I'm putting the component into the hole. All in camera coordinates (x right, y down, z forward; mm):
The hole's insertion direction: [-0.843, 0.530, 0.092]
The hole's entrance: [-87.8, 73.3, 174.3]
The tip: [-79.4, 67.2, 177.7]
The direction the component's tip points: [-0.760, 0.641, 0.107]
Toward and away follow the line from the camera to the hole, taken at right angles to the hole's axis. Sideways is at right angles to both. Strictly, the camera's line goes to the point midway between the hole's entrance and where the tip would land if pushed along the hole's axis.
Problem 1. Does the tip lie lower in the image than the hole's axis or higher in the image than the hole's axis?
higher
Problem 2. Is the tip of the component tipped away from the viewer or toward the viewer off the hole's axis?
away
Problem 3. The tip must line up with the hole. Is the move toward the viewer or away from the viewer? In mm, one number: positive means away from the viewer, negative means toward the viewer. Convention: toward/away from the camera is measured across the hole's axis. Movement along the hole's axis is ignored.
-4.2
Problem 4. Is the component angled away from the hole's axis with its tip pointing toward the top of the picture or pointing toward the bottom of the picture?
down
